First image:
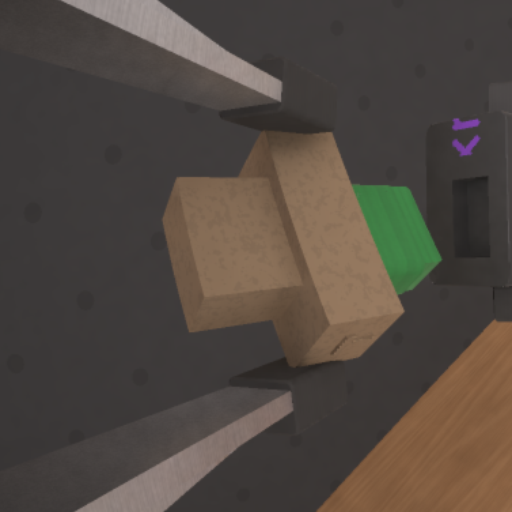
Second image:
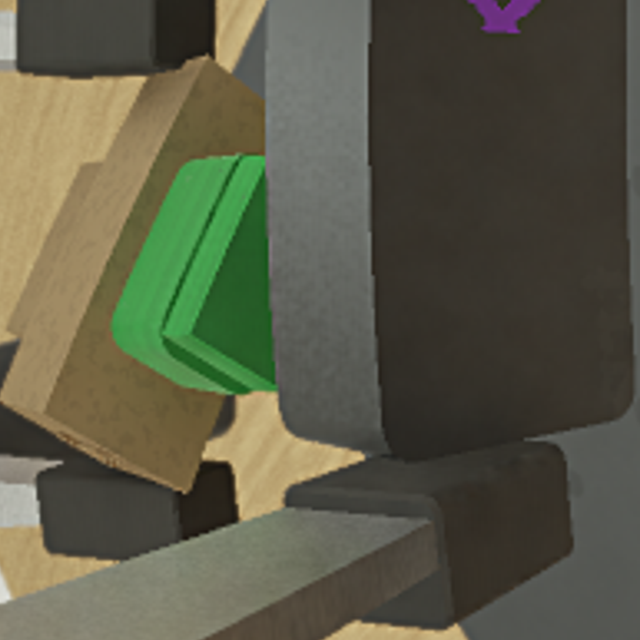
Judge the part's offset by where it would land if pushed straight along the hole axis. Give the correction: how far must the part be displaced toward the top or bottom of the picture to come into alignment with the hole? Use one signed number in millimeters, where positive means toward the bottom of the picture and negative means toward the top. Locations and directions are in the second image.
-5.1 mm
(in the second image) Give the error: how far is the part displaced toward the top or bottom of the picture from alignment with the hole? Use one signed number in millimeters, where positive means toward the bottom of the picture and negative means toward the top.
+5.1 mm
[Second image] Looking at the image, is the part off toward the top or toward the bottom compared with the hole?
It's off toward the bottom of the image.
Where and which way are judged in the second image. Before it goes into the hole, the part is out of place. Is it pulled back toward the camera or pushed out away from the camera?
Pushed out
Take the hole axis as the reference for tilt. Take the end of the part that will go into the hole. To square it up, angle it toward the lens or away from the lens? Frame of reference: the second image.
Away from the lens
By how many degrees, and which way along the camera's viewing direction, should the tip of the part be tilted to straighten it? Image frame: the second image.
2.3° away from the camera
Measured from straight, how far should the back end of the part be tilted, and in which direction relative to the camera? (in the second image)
2.3°, toward the camera
